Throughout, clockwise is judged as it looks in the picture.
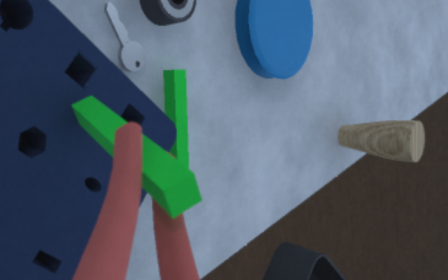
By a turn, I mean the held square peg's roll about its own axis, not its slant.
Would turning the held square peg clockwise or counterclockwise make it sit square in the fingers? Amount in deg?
Counterclockwise, 25°
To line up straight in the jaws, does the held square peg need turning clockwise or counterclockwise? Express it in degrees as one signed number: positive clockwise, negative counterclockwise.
-25
